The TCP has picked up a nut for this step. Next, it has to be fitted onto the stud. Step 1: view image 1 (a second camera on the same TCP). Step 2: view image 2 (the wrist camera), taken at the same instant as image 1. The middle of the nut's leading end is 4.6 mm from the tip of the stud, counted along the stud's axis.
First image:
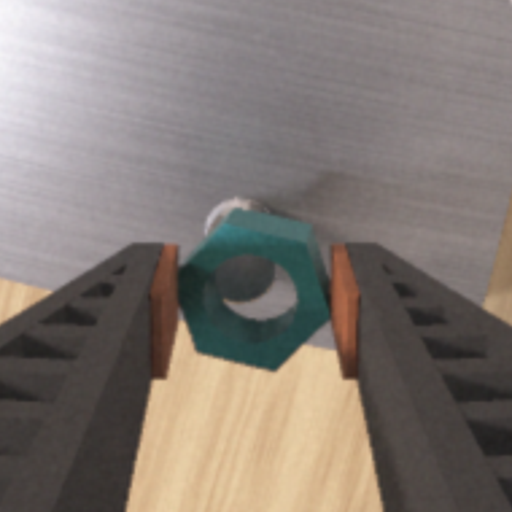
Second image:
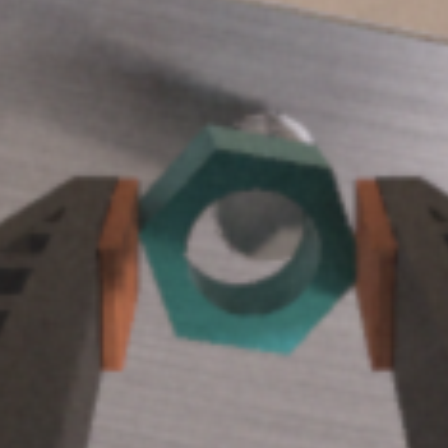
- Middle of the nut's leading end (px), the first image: (259, 277)
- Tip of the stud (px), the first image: (239, 268)
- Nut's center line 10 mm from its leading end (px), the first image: (250, 299)
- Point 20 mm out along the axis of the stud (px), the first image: (237, 311)
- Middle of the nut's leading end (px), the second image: (240, 224)
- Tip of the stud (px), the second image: (269, 212)
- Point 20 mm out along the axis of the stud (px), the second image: (272, 272)
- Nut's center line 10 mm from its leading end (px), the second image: (253, 253)
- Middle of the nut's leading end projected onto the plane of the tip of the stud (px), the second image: (240, 211)
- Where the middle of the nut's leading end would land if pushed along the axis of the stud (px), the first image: (258, 268)

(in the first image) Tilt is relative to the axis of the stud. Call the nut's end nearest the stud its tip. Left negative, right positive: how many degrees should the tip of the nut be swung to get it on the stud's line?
-7°

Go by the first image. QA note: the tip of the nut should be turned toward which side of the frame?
Left

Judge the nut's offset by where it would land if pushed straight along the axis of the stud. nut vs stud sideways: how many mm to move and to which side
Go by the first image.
2.9 mm, left

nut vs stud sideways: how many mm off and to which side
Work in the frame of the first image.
2.9 mm, right
